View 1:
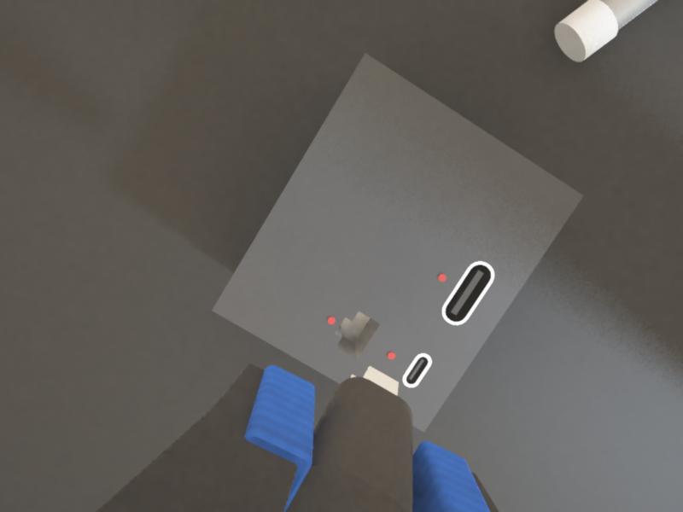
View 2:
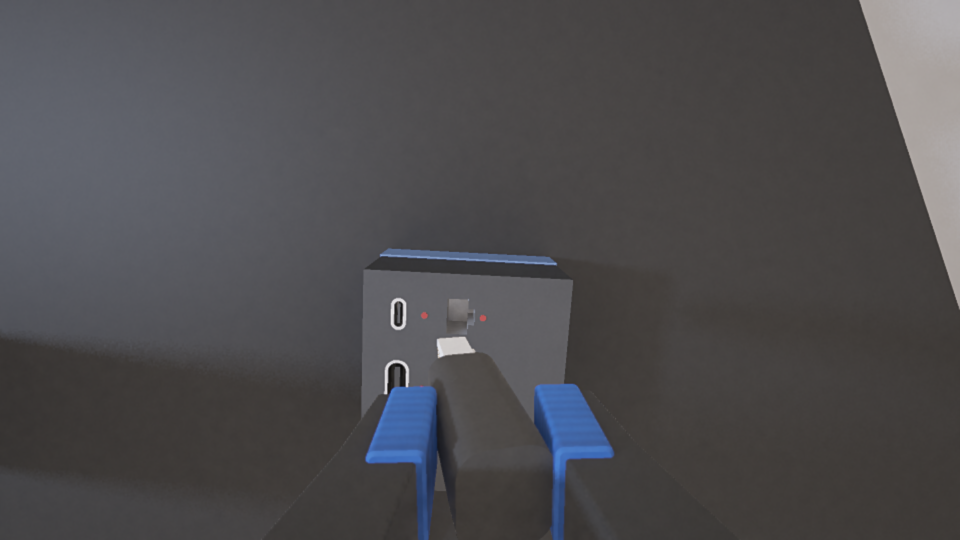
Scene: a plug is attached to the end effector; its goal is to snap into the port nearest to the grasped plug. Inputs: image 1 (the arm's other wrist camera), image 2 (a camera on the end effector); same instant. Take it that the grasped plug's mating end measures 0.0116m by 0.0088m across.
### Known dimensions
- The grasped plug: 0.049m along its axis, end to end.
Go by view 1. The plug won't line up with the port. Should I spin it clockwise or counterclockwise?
Spin it 3.5° clockwise.

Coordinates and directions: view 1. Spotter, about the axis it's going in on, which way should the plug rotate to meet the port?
Clockwise

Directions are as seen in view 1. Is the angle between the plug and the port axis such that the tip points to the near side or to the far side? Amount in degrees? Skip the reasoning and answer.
far side, 7.5 degrees

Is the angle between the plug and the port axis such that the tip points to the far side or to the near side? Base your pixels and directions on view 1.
far side

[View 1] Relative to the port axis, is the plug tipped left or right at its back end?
left

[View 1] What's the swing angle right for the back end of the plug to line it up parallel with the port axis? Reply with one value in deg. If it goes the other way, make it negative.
8.0

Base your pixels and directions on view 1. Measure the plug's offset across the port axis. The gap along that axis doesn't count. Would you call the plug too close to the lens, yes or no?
No

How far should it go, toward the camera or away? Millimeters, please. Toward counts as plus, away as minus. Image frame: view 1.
+1 mm
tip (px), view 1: (370, 398)
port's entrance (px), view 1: (357, 335)
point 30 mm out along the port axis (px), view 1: (366, 377)
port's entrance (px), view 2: (457, 316)
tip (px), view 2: (451, 360)
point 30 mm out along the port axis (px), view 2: (454, 348)
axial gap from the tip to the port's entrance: 3.9 cm
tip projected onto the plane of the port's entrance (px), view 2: (455, 315)
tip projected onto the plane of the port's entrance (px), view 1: (358, 338)

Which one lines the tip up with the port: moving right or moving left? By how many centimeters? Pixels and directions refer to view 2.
0.0 cm

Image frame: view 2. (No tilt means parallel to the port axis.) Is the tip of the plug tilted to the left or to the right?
The tip is tilted to the left.

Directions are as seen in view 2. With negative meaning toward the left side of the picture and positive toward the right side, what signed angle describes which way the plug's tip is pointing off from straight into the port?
-10.9°
